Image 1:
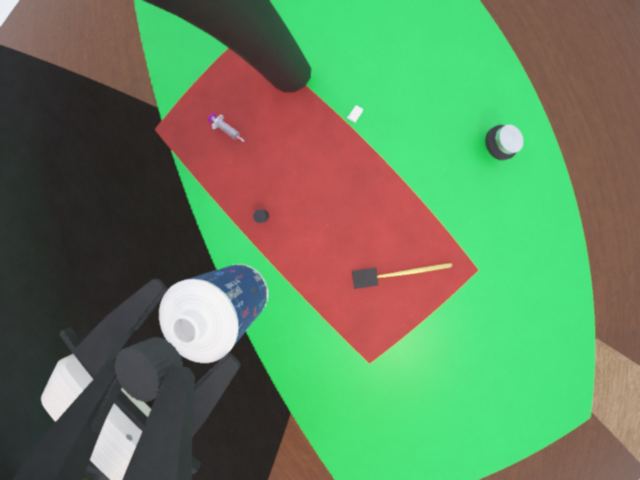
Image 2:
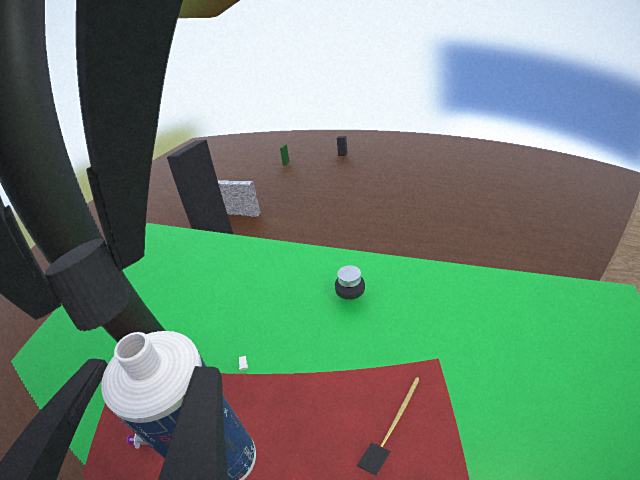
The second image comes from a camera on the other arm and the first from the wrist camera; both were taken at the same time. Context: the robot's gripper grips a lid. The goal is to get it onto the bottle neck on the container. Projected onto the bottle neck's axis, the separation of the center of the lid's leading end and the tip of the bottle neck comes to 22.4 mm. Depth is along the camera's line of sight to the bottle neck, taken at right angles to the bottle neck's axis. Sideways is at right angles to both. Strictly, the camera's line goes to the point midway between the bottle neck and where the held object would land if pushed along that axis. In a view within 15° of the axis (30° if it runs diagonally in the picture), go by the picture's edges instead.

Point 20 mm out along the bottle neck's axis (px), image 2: (105, 303)
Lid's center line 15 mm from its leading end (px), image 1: (141, 372)
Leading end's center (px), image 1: (161, 361)
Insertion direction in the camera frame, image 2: [0.11, 0.88, 0.47]
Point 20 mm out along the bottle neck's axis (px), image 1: (164, 344)
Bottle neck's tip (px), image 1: (184, 330)
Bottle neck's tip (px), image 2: (130, 345)
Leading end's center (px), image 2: (102, 309)
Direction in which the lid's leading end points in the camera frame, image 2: [0.19, 0.88, 0.43]
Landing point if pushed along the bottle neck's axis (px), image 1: (183, 344)
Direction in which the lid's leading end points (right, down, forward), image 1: [0.06, 0.07, 1.00]
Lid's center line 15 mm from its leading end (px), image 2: (79, 267)
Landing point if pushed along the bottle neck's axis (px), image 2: (133, 357)
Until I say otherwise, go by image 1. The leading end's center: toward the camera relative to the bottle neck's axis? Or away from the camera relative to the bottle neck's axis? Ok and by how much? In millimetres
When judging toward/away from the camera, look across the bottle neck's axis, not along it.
Away, 5.0 mm
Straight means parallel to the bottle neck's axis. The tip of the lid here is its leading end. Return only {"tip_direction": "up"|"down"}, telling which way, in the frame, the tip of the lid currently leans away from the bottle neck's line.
{"tip_direction": "down"}
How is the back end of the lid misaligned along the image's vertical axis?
Tilted up
